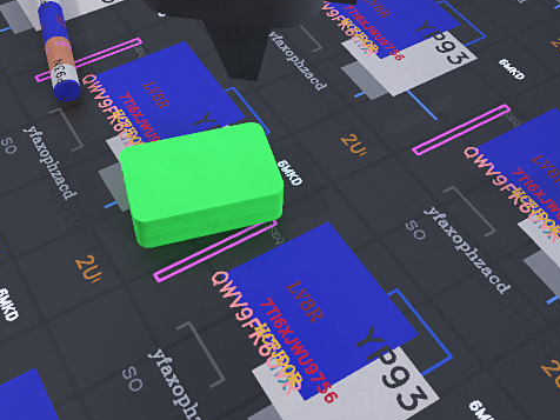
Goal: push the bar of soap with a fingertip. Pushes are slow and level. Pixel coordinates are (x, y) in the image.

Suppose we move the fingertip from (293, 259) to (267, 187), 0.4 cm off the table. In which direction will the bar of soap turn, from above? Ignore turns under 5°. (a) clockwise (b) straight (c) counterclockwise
c
